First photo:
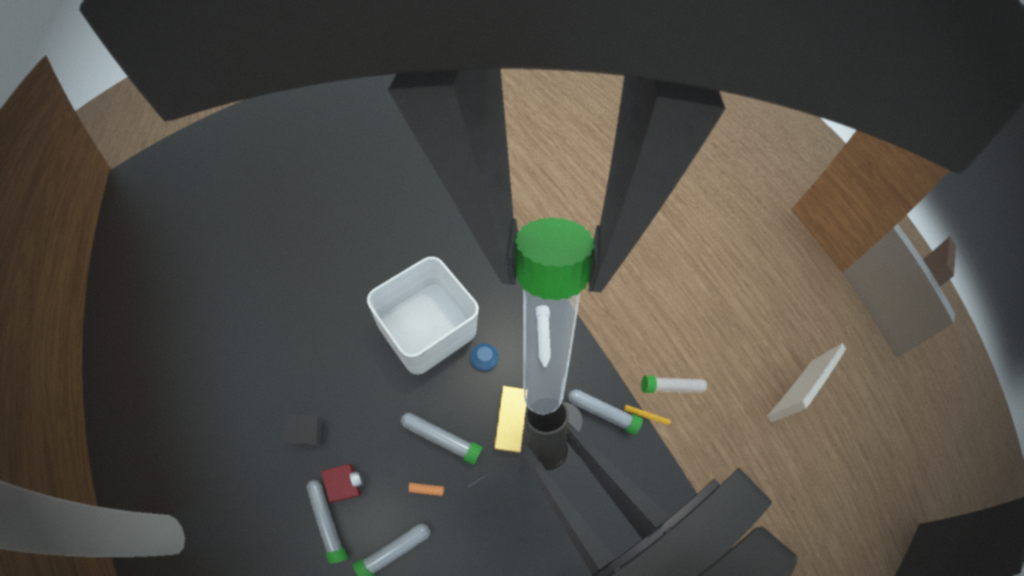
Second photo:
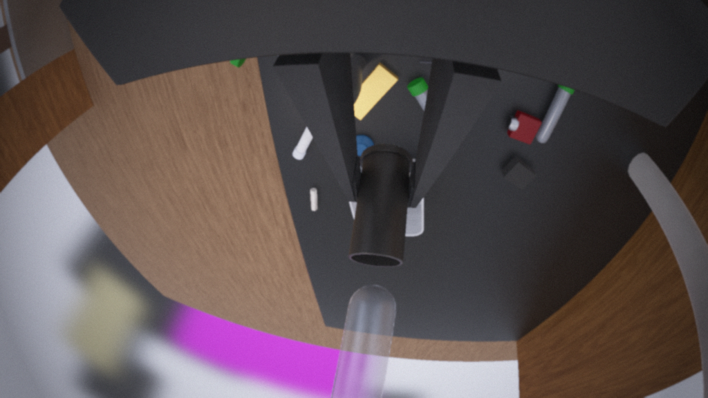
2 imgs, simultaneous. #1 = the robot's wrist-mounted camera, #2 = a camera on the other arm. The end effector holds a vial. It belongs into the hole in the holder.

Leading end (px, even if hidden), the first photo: [542, 403]
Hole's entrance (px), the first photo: [546, 414]
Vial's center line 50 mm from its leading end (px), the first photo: [547, 350]
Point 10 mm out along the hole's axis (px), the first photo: [546, 405]
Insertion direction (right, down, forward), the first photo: [0.08, 0.74, 0.67]
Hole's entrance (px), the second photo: [375, 260]
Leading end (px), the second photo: [375, 285]
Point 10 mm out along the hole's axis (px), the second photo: [372, 282]
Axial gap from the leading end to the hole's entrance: 11.0 mm
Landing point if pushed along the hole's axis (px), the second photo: [378, 262]
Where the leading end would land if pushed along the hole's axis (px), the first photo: [542, 413]

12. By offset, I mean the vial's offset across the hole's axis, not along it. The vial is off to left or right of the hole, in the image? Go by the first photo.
Left

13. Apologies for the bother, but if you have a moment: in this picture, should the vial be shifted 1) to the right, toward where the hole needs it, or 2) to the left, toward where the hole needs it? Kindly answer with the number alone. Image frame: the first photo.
1

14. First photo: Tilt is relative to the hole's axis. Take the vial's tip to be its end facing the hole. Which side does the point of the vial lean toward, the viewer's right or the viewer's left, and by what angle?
The viewer's left, 3°

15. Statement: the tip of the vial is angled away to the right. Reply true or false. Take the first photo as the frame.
false

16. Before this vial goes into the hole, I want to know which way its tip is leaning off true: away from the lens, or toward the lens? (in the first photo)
Away from the lens

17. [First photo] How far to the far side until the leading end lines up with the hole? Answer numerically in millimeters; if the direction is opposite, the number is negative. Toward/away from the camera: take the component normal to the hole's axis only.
-0.8

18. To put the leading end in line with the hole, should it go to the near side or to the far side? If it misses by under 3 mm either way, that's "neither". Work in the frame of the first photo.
neither
